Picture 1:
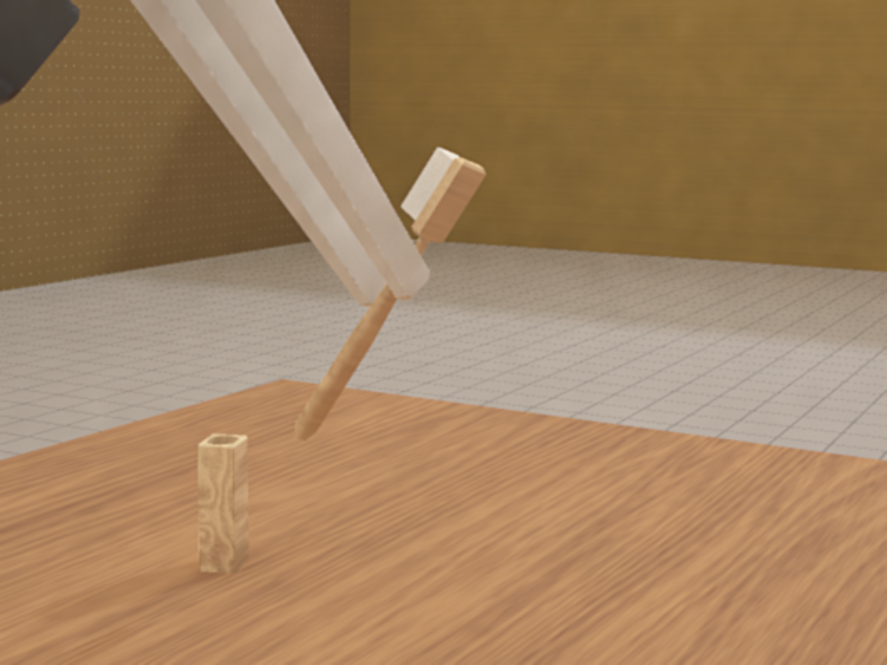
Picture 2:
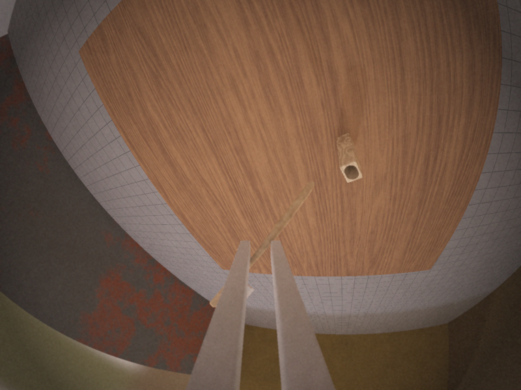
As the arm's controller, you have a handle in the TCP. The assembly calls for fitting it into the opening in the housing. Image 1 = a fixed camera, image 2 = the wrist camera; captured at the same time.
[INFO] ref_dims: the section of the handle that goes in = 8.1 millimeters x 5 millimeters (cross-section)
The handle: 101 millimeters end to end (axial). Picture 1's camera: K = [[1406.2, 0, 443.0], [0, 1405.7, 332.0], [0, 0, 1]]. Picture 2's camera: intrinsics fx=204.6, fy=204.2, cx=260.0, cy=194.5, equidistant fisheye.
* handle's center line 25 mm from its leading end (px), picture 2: [291, 210]
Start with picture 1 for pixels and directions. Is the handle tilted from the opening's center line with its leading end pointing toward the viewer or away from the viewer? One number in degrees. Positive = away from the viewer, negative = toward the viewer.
+11.9
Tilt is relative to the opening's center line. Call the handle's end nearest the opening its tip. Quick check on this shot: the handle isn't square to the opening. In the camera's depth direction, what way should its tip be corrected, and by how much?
Toward the camera, 11.9°
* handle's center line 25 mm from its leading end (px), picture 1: [340, 372]
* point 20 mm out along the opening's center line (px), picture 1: [221, 378]
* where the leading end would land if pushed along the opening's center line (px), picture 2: [312, 179]
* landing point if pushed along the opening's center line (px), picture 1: [300, 449]
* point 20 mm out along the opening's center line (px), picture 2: [354, 192]
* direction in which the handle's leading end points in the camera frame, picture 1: [-0.53, 0.81, 0.25]
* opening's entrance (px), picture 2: [351, 172]
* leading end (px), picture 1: [300, 437]
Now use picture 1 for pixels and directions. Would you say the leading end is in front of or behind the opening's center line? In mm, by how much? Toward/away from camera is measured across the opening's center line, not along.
13.9 mm in front
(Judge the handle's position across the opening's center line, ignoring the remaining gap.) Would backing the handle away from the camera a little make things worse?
No
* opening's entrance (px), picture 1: [222, 440]
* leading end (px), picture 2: [312, 183]
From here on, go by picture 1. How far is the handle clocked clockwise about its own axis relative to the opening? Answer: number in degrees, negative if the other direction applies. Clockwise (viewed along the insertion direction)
+36.9
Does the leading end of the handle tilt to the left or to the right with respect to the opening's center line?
left
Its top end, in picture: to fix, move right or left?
left
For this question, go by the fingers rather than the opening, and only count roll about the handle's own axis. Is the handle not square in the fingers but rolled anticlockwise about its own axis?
yes
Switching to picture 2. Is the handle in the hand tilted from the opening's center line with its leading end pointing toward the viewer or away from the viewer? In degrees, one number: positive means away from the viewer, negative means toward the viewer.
-11.8
